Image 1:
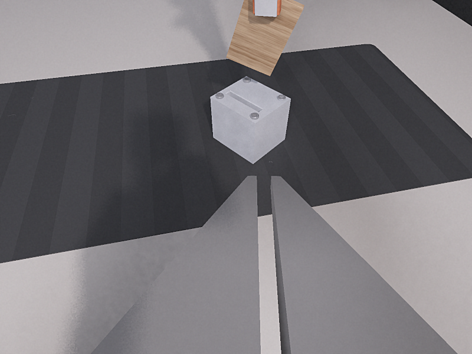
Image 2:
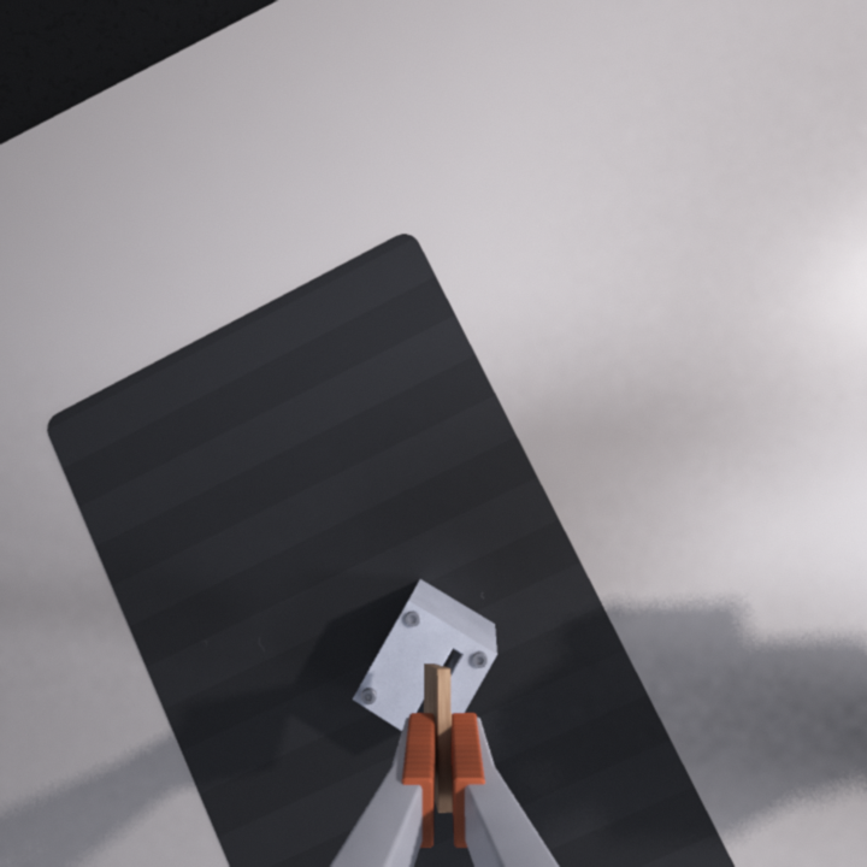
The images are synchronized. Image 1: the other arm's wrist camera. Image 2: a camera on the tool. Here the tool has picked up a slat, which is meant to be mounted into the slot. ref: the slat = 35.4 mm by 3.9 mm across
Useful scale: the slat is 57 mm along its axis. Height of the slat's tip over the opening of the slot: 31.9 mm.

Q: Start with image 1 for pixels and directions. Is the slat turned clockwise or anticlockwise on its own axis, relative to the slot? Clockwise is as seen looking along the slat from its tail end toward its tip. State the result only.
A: Anticlockwise

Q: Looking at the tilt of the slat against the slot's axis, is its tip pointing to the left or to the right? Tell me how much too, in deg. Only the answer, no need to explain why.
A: Left, 16°

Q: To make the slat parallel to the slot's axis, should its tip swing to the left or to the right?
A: Right

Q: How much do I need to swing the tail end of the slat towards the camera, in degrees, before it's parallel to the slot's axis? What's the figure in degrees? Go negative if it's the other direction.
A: -14

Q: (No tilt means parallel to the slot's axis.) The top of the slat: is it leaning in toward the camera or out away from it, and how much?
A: In toward the camera, 14 degrees

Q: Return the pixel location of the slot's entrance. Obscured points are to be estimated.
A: (243, 100)

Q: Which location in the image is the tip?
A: (248, 65)

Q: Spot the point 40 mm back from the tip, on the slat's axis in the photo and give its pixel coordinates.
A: (267, 19)

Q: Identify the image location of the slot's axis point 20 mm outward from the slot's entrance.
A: (244, 79)

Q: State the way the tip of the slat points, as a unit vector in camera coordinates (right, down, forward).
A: [-0.26, 0.44, 0.86]

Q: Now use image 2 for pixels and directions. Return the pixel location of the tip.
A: (429, 714)

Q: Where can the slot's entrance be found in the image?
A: (436, 687)

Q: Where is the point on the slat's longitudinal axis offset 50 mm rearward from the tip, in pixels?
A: (442, 733)

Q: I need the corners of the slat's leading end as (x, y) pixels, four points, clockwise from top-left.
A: (423, 663), (433, 663), (434, 768), (423, 768)

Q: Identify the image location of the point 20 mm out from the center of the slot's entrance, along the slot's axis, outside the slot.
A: (432, 708)

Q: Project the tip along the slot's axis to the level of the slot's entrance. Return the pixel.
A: (436, 680)

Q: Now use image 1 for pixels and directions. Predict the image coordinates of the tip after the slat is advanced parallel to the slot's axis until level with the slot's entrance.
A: (247, 101)

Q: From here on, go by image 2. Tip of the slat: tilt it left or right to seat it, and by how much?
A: Right by 6°

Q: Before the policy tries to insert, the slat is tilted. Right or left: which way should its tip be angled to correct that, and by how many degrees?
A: Right, 6 degrees
